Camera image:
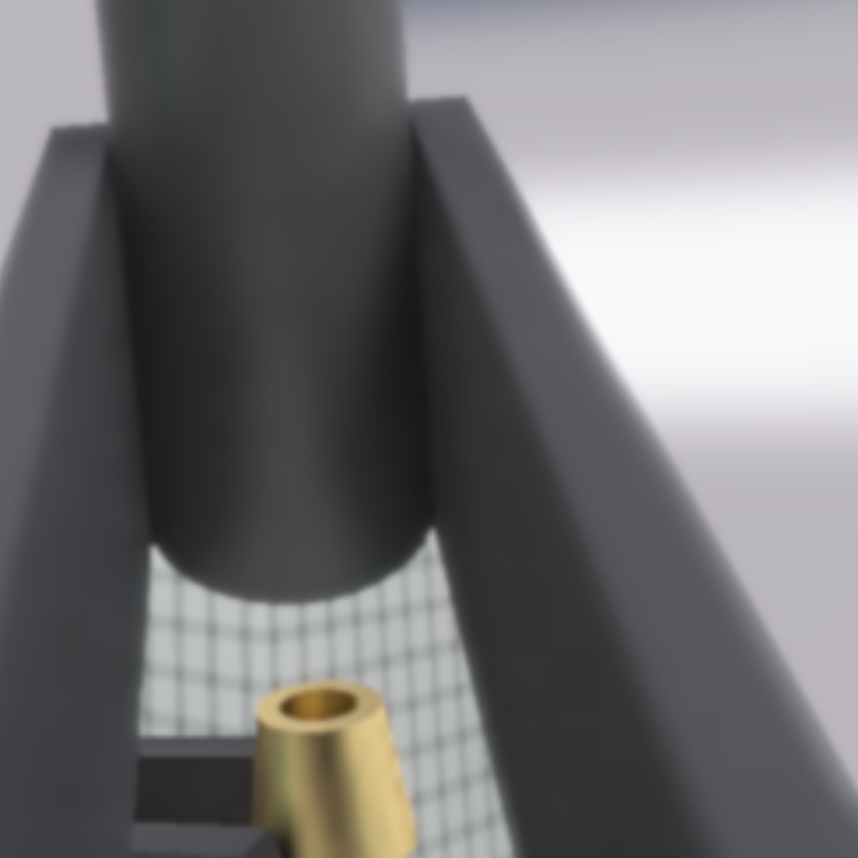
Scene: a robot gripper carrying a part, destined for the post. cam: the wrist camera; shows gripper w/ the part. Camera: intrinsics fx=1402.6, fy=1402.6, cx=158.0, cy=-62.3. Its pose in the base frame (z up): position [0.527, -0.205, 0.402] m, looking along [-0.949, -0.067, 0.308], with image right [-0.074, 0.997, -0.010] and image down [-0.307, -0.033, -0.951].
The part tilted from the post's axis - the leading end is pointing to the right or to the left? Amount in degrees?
2° left

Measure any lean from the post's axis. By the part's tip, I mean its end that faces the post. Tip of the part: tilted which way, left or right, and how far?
2° to the left

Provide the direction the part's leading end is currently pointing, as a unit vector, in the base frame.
[-0.49, 0.05, -0.87]

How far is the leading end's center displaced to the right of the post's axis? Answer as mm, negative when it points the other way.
0

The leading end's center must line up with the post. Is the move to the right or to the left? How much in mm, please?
0 mm

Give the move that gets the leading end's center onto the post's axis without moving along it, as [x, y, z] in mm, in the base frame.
[-4.1, 0.3, 0.7]

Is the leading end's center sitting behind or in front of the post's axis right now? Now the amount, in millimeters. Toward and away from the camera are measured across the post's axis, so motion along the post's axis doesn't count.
4 mm in front

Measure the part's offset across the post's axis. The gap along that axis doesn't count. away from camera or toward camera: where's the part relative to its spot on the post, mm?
toward camera, 4 mm

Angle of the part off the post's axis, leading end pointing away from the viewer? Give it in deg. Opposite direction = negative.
20

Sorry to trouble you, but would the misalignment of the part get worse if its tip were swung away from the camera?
Yes

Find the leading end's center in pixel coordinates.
(290, 515)

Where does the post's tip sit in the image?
(318, 704)

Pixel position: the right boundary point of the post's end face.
(382, 698)

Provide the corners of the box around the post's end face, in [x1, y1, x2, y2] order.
[256, 680, 382, 731]

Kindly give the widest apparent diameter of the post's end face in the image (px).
127

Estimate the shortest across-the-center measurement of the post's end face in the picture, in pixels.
51

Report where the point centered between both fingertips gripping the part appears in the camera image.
(274, 315)

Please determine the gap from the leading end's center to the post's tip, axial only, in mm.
11

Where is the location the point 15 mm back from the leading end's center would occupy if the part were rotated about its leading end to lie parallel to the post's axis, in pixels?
(255, 223)

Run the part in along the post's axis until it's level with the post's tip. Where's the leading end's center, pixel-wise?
(316, 738)
